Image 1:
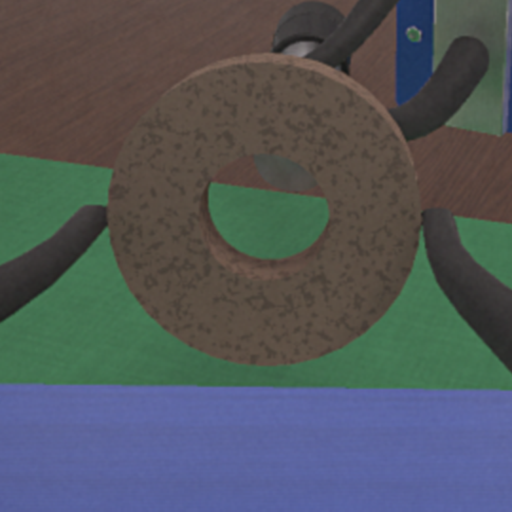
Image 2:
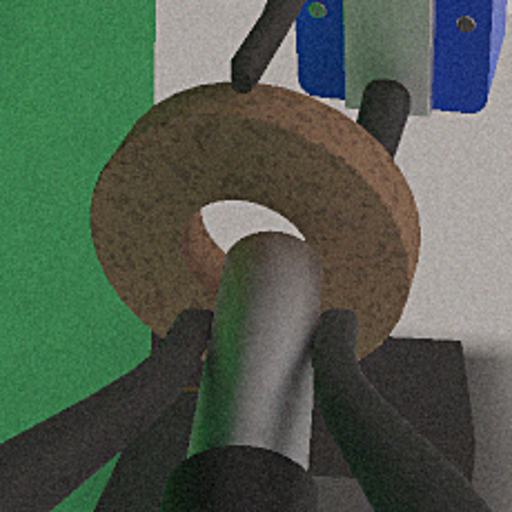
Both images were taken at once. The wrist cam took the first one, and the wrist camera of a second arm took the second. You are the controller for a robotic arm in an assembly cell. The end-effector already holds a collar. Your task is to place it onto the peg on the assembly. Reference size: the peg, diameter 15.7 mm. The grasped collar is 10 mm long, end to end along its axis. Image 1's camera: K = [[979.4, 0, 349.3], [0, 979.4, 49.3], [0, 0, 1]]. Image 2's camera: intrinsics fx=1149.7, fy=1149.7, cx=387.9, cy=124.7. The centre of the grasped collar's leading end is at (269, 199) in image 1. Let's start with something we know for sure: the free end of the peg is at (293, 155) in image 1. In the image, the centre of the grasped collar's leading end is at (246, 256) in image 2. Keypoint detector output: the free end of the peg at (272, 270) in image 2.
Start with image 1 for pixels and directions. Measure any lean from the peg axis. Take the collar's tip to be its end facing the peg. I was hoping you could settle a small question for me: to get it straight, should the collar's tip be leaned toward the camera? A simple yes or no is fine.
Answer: Yes
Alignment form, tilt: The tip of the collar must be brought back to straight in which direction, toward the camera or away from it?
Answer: The tip must be brought back 11.0° toward the camera.
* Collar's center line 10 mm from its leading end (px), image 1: (263, 216)
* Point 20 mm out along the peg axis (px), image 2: (282, 195)
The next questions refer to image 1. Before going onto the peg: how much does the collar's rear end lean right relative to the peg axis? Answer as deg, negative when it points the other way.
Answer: -2.2
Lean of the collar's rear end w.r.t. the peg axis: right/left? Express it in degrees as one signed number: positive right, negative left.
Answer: -2.2
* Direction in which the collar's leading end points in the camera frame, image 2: [-0.19, 0.53, -0.83]
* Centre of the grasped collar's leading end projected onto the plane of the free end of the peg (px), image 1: (274, 179)
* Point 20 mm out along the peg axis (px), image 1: (285, 205)
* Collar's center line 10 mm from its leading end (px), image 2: (263, 220)
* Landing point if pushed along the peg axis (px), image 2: (241, 289)
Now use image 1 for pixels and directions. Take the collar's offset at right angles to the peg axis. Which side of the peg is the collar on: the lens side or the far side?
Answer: the far side
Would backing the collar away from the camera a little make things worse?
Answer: Yes
